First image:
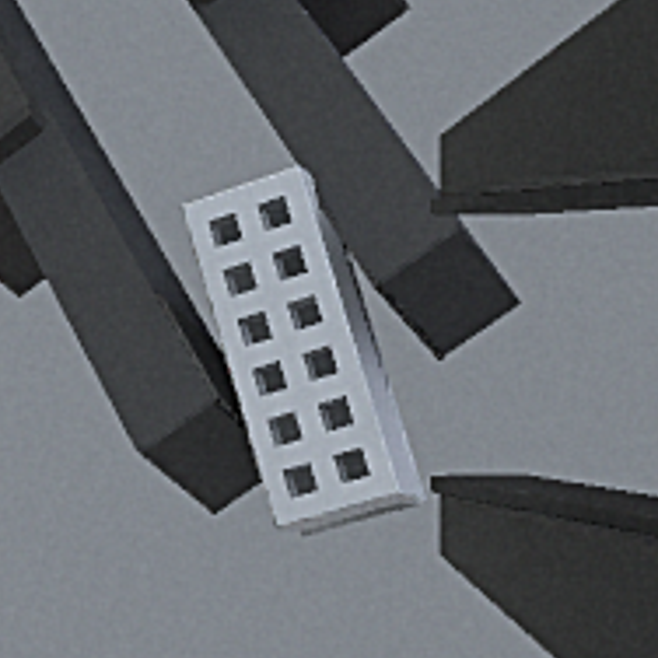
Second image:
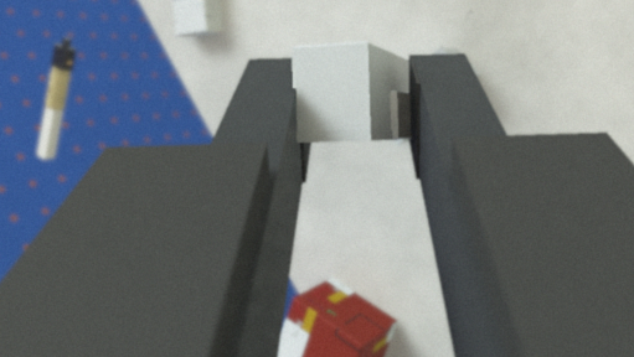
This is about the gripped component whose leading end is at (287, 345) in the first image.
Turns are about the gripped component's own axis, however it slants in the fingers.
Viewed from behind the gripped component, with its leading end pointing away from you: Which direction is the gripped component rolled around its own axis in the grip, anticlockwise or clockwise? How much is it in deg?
Anticlockwise, 18°
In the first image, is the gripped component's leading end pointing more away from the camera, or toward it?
Toward
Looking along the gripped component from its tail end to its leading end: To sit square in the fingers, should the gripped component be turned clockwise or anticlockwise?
Clockwise
